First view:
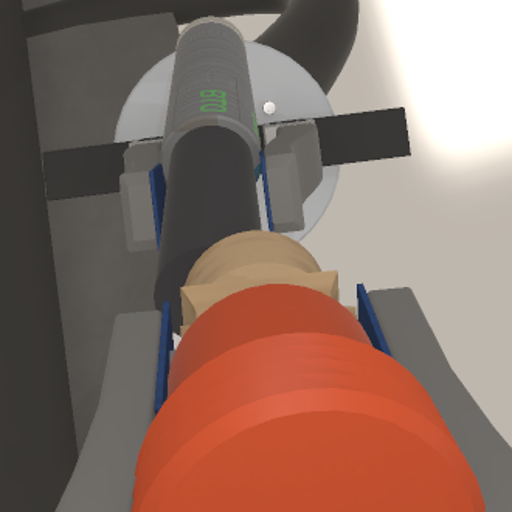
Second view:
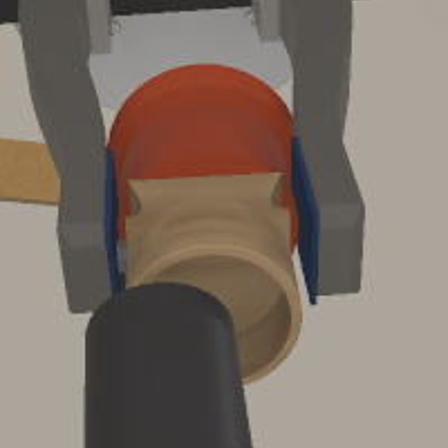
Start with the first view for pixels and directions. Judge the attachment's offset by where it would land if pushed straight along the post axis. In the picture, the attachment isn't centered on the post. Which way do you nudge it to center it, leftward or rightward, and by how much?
Leftward, 6.9 mm
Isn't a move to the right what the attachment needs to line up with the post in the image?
No
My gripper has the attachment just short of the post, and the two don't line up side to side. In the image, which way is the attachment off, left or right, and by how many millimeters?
Right, 6.9 mm
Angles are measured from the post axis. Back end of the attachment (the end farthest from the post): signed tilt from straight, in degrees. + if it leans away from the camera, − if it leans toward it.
-10°
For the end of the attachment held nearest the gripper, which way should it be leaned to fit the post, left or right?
left
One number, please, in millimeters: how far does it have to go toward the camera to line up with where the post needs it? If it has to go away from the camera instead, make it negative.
-0.7 mm
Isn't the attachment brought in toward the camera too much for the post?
Yes
